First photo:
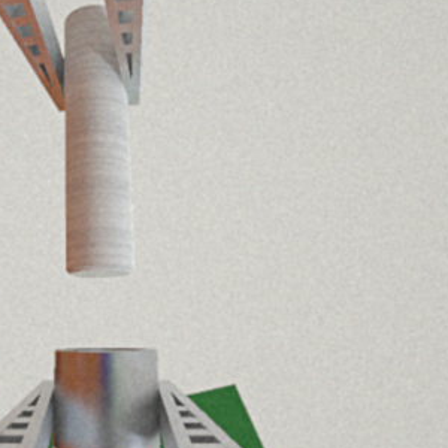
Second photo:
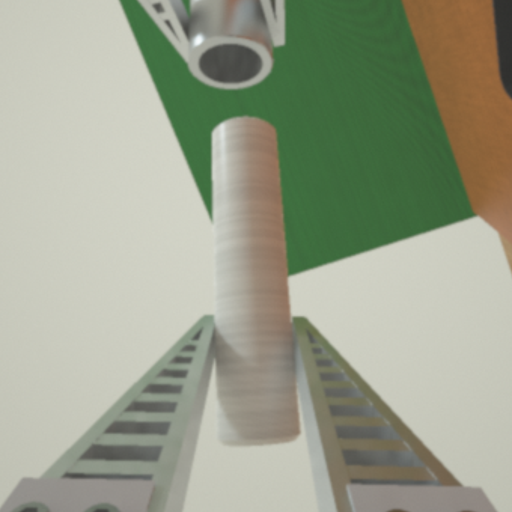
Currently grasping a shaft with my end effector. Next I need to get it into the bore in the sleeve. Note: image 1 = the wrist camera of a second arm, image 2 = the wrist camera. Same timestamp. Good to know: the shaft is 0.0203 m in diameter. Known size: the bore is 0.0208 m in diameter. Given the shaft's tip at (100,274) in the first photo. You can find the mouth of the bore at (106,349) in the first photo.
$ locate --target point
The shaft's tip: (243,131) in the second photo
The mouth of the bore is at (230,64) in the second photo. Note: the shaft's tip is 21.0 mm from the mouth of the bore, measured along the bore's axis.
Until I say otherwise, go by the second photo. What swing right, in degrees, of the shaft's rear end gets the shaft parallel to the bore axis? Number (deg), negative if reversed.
-1

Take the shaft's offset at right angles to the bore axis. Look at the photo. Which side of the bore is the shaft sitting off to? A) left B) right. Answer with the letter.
B

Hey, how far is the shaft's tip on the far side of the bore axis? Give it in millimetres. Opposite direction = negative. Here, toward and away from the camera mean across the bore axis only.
7

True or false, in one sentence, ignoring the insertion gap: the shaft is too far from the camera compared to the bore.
True, it is too far from the camera.

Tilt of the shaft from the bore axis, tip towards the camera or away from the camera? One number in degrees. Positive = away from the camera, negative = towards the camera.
0
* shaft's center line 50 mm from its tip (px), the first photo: (96,118)
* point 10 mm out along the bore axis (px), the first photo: (106,311)
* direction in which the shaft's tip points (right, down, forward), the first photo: [0.03, 0.97, -0.23]
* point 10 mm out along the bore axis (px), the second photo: (230,90)
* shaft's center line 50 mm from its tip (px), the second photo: (251,292)
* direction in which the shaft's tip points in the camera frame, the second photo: [-0.06, -0.90, 0.44]
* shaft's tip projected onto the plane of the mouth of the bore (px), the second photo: (242,77)
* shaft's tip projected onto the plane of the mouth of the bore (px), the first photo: (99,348)
